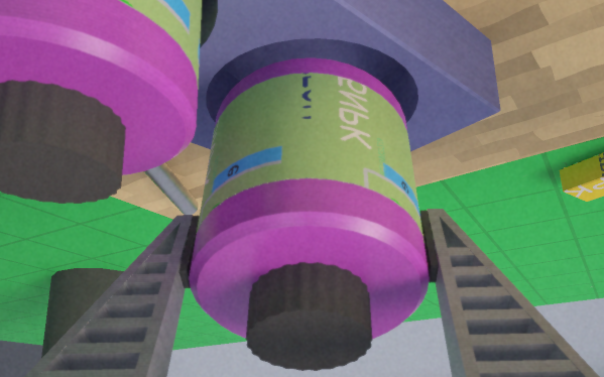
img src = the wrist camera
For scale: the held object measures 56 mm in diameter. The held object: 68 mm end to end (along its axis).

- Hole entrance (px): (312, 107)
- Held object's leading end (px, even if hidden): (311, 137)
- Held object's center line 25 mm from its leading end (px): (310, 200)
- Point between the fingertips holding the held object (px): (310, 220)
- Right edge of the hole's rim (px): (416, 105)
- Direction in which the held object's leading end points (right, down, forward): [-0.01, -0.79, 0.61]
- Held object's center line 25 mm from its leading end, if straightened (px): (313, 216)
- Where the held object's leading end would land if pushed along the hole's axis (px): (310, 105)
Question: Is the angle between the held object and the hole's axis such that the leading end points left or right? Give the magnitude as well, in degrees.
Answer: Right, 1.3°
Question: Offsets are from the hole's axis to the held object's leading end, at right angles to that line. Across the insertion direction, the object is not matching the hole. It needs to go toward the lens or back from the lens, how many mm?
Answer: Back from the lens, 1 mm.
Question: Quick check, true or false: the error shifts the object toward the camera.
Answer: True
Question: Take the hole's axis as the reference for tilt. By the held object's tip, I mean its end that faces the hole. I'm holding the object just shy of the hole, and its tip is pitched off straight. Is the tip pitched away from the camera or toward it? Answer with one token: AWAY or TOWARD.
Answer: AWAY
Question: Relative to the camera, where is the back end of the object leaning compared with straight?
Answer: Toward the camera
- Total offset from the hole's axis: 2 mm
